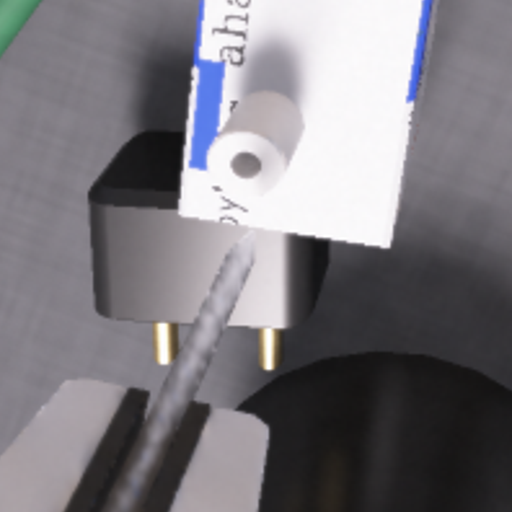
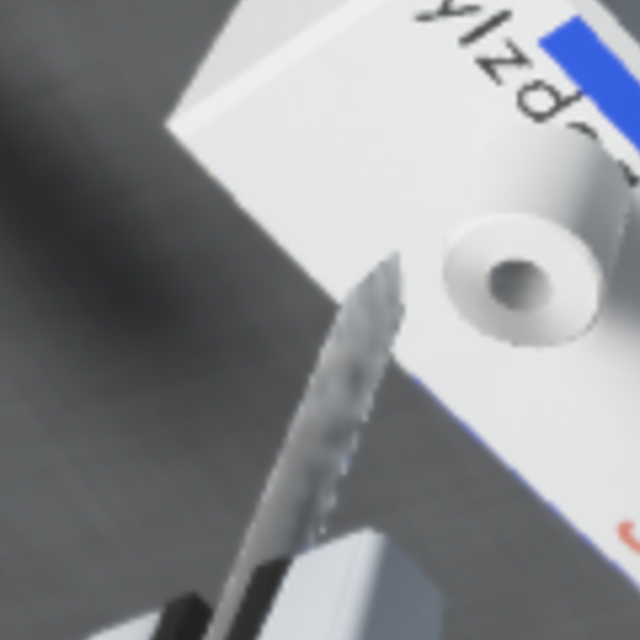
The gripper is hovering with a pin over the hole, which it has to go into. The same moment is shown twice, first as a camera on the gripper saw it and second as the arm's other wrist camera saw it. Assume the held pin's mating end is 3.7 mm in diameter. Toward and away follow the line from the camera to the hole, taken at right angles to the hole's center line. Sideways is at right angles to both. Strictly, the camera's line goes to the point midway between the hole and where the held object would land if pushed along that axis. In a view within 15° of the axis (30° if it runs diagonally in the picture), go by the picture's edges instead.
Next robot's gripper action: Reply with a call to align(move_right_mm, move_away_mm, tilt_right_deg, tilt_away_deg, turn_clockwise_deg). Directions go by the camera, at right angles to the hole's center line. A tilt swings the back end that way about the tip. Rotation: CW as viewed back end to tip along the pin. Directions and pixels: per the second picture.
align(7.9, 1.6, 0, 0, 0)
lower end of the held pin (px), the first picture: [253, 231]
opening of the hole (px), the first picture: [245, 165]
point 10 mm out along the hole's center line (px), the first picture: [222, 209]
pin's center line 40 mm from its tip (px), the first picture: [133, 488]
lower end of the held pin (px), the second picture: [395, 254]
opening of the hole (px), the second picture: [520, 285]
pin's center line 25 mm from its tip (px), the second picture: [289, 523]
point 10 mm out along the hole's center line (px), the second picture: [488, 383]
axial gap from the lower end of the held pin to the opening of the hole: 3.4 mm
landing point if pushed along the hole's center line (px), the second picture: [408, 222]
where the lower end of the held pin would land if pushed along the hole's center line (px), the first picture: [260, 216]
